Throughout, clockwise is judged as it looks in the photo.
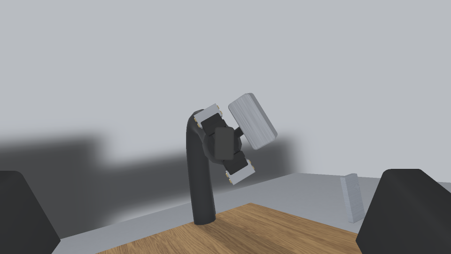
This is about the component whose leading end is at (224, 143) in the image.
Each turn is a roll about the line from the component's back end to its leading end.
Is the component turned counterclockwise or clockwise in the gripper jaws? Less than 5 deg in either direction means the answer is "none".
clockwise
